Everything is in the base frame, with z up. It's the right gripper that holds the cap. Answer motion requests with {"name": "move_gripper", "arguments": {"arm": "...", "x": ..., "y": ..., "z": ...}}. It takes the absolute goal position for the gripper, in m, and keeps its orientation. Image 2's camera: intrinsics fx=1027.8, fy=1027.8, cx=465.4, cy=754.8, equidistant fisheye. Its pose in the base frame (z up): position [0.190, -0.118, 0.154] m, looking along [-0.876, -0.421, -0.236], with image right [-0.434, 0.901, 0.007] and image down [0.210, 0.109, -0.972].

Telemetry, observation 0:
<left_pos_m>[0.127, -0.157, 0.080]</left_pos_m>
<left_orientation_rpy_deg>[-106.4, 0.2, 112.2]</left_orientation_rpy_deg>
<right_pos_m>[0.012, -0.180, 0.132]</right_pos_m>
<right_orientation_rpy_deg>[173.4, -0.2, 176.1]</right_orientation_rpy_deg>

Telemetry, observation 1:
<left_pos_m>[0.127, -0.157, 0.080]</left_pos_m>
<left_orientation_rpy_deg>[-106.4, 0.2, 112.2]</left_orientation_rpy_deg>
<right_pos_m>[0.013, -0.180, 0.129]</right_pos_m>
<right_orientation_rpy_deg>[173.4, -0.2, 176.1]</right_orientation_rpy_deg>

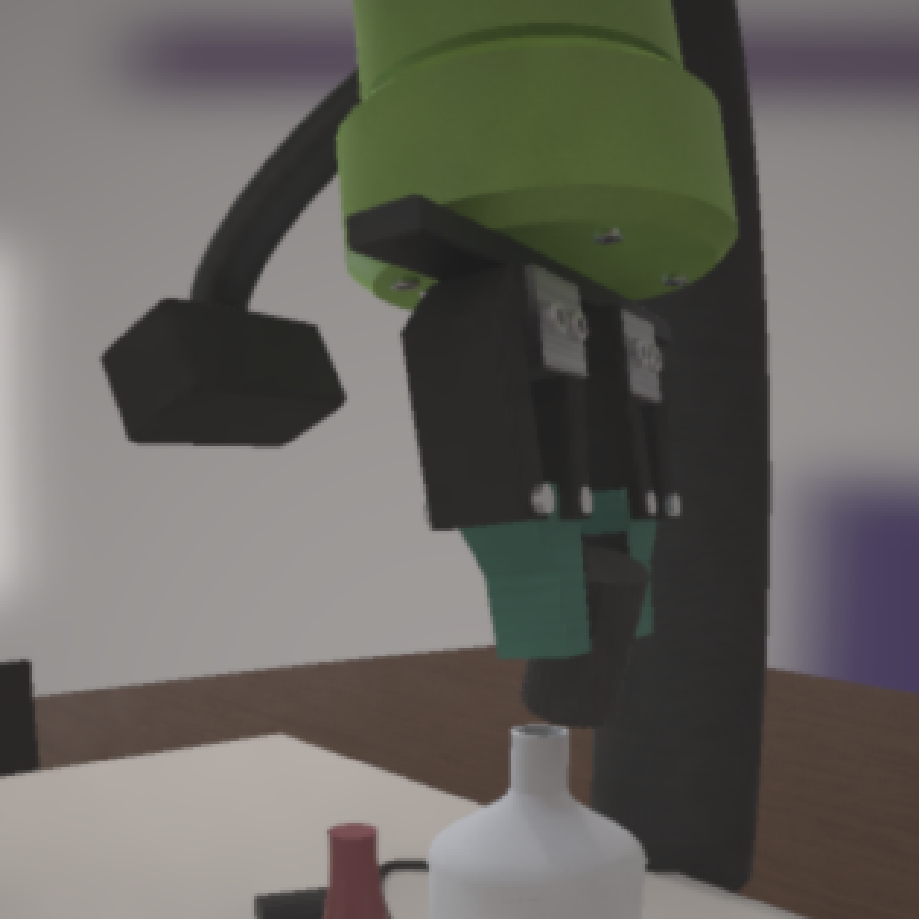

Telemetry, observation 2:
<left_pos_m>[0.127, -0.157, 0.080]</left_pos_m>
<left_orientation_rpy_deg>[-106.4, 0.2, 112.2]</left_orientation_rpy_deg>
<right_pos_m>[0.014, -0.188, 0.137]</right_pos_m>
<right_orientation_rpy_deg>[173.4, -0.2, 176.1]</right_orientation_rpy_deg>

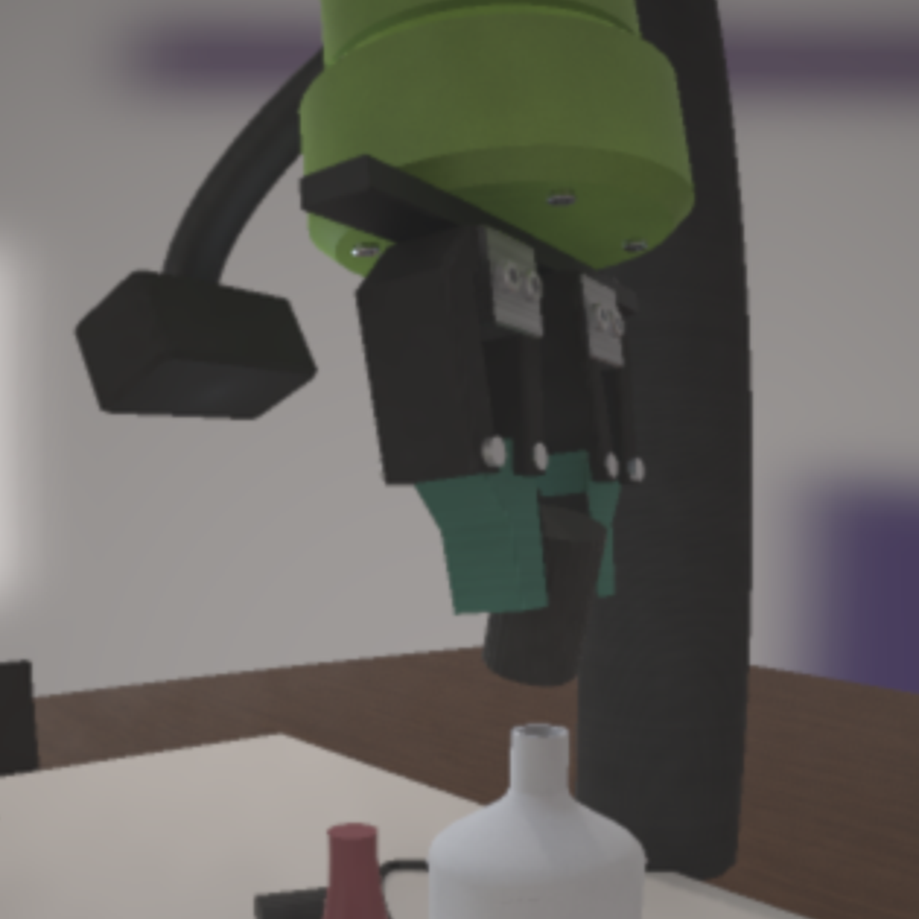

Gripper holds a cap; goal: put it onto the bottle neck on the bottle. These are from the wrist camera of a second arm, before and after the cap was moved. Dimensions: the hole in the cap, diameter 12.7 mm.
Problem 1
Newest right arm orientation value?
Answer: [173.4, -0.2, 176.1]
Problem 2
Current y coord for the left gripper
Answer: -0.157 m
